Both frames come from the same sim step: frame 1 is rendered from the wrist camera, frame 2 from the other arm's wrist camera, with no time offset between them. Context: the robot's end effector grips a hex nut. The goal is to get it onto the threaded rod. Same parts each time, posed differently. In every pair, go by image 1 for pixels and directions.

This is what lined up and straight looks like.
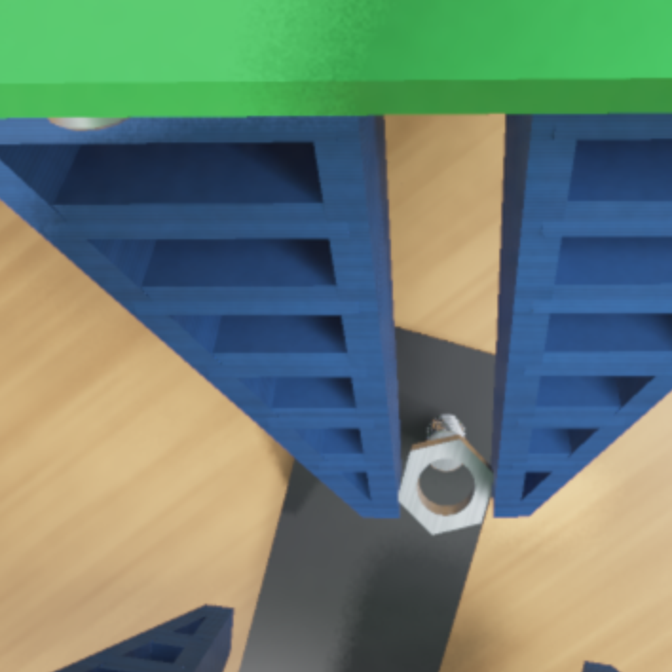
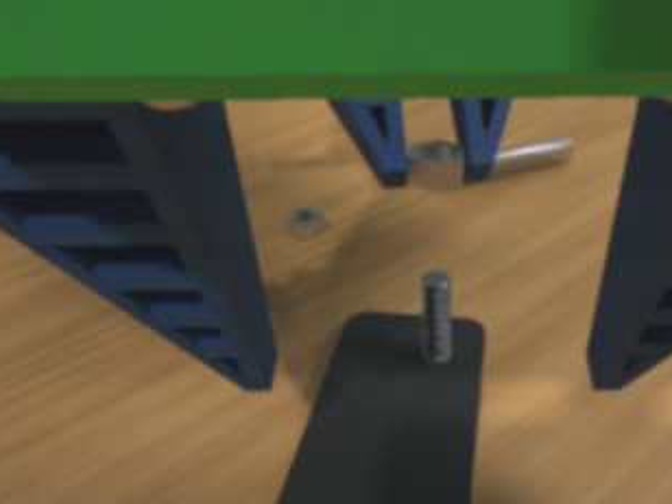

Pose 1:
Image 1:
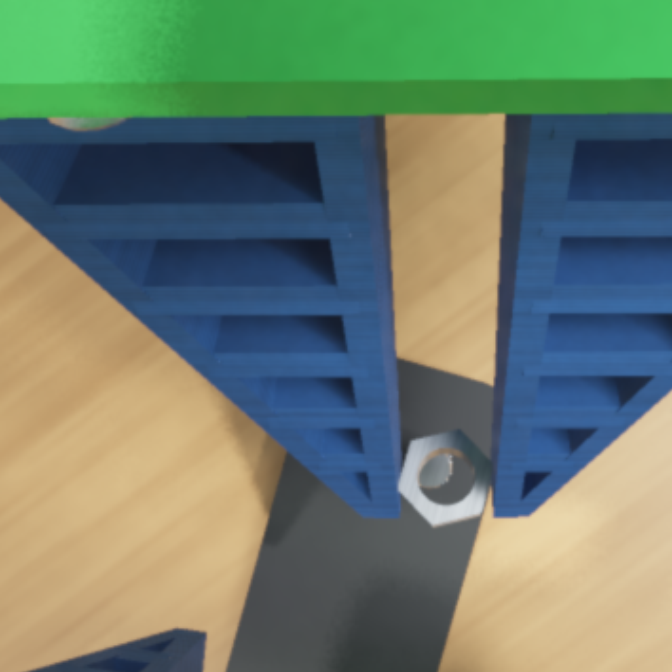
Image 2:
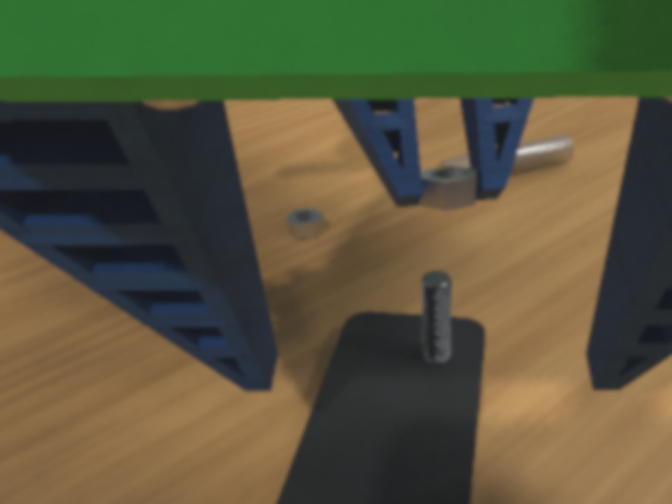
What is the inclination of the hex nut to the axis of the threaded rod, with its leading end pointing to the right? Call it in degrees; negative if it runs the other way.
0
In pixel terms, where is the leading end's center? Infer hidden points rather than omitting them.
[446, 481]
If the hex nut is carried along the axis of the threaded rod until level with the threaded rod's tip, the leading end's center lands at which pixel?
[446, 473]

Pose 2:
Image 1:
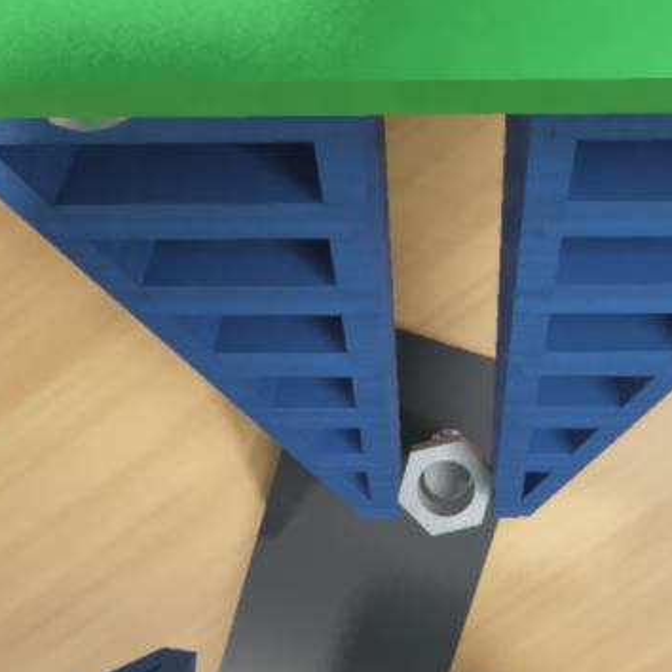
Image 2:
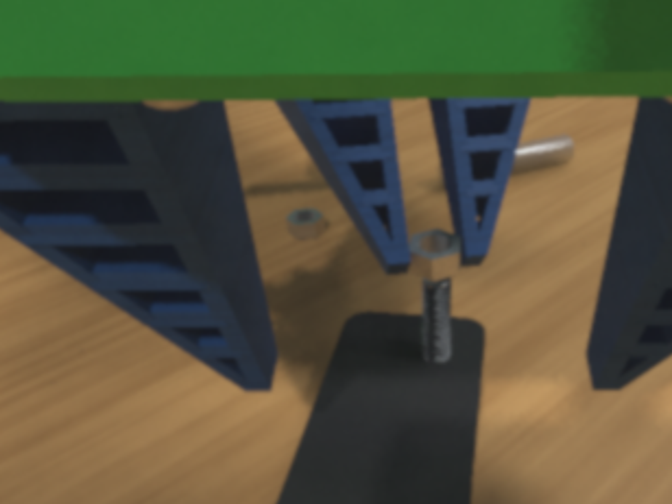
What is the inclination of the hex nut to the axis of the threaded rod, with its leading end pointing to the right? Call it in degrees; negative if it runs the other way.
+1
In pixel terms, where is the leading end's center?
[446, 478]
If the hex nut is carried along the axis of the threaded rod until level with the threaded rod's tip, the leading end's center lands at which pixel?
[446, 474]

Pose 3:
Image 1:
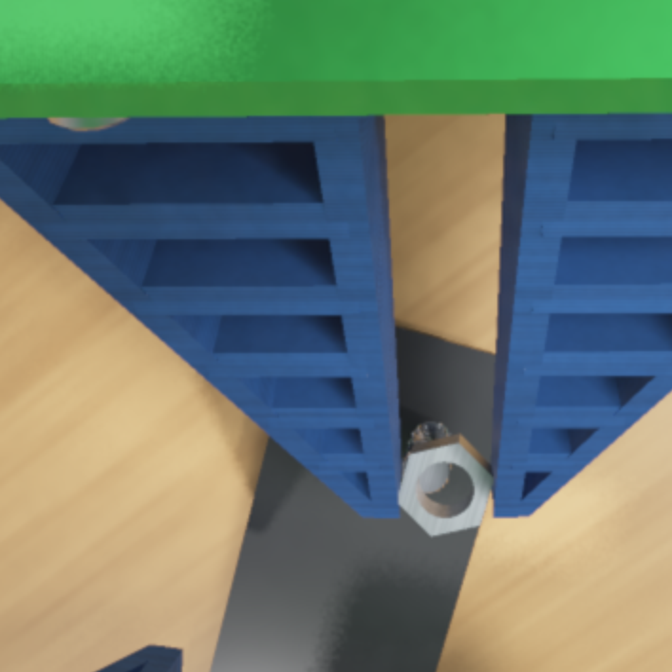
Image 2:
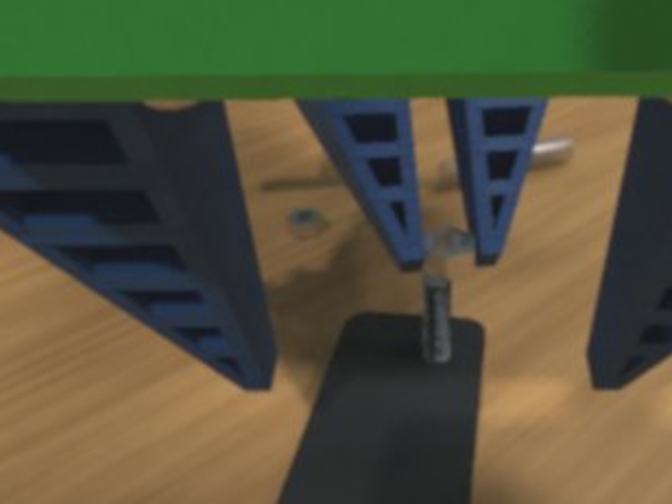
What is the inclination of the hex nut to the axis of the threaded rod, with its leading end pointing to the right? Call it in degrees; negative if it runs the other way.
+1
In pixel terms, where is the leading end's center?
[447, 478]
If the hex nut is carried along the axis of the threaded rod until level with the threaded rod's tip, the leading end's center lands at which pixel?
[447, 472]
